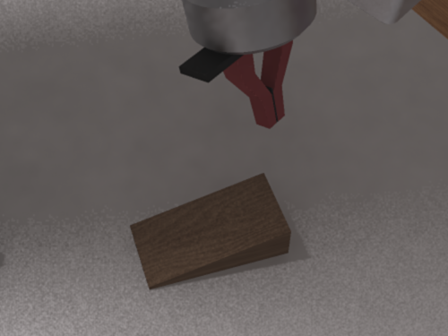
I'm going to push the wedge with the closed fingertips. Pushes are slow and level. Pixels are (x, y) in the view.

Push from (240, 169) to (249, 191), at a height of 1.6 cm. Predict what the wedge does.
It slides, and turns clockwise by about 10° (seen from above).
